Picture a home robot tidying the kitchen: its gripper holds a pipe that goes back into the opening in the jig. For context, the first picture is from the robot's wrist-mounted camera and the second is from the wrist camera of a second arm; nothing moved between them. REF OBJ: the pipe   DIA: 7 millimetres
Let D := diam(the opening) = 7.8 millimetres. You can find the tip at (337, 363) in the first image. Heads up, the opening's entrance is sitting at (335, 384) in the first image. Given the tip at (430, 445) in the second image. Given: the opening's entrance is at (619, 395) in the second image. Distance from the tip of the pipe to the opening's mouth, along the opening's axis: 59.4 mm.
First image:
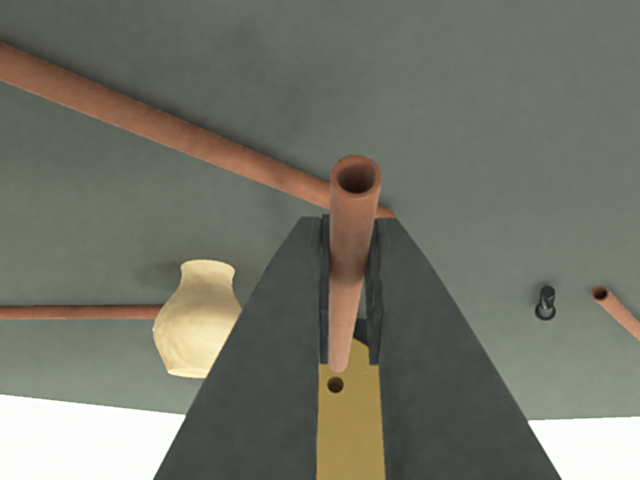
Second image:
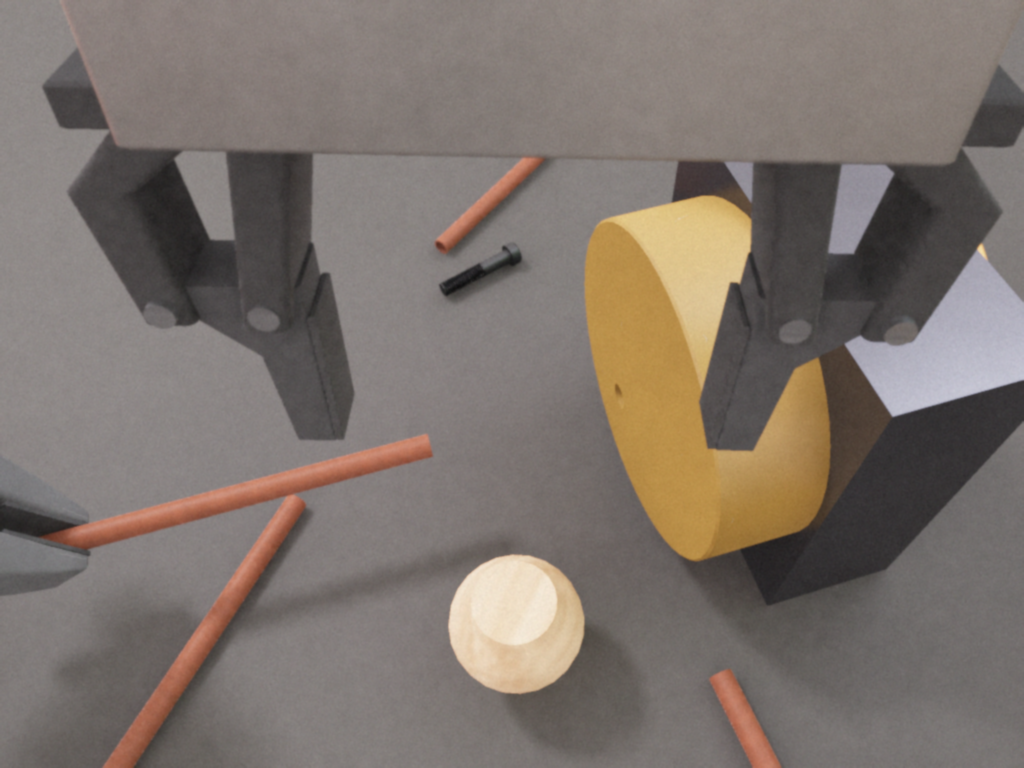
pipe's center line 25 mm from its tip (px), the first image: (339, 349)
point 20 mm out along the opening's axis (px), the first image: (336, 378)
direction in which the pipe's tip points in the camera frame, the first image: [0.01, 0.39, 0.92]
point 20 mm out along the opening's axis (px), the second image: (557, 412)
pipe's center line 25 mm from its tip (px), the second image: (346, 467)
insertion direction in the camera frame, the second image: [0.96, -0.25, 0.12]
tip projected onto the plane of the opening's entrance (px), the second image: (619, 394)
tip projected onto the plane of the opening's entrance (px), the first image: (335, 386)
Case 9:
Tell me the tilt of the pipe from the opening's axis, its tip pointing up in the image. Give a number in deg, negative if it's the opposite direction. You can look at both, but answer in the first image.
0
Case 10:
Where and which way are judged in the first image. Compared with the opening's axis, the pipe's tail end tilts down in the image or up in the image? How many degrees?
0 degrees
